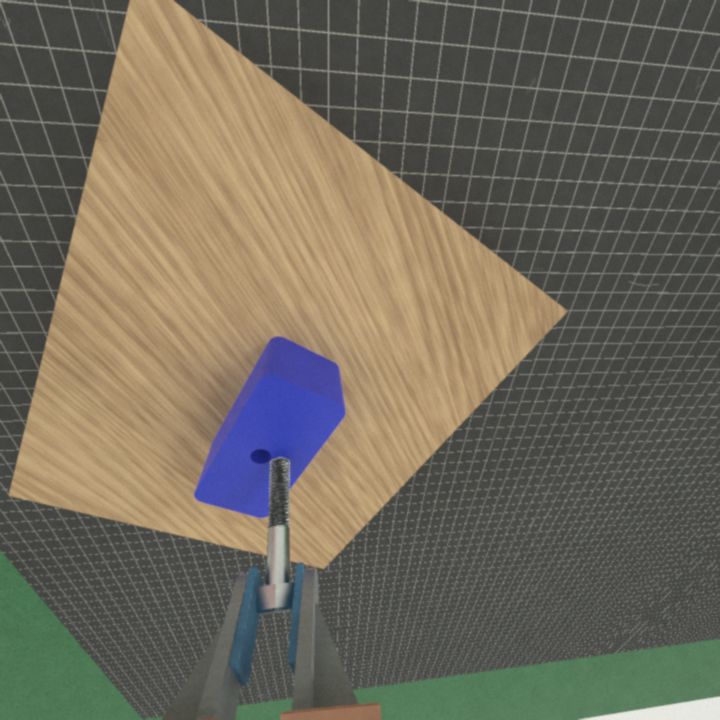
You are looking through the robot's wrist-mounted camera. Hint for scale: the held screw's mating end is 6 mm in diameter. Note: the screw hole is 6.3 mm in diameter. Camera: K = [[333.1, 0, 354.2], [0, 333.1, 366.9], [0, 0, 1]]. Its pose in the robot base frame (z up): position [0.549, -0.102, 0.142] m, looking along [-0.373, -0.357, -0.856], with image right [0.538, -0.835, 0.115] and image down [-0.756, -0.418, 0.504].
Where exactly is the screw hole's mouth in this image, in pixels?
[260, 456]
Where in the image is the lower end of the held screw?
[280, 460]
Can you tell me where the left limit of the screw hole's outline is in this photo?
[250, 455]
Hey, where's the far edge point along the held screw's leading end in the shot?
[278, 464]
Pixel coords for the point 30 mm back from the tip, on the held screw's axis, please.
[278, 574]
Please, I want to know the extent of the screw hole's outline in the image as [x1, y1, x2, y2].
[250, 449, 271, 464]
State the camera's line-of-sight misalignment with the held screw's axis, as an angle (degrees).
67.0°
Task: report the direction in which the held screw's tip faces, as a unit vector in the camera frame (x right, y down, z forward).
[-0.12, -0.78, 0.61]
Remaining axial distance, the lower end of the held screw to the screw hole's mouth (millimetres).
1.1 mm
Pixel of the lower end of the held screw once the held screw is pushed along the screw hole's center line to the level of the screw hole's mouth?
[280, 458]
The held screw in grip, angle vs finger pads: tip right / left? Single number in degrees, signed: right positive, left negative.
-2.7
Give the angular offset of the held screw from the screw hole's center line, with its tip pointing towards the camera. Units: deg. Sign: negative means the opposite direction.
21.0
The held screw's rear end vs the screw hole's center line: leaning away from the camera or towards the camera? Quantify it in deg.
Away, 21.0°
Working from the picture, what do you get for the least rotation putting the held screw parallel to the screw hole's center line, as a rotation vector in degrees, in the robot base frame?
[-12, 18, 0]
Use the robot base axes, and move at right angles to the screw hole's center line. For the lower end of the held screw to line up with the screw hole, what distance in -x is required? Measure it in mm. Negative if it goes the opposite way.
2.0
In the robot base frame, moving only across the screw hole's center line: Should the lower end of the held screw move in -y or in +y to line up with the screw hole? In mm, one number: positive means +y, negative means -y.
5.5
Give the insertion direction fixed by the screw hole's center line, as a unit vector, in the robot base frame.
[0.00, 0.00, -1.00]
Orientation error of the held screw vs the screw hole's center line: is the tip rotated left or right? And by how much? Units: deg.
Left, 5.4°
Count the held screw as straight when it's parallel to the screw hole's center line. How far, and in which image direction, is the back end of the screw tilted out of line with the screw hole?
5.4° to the right
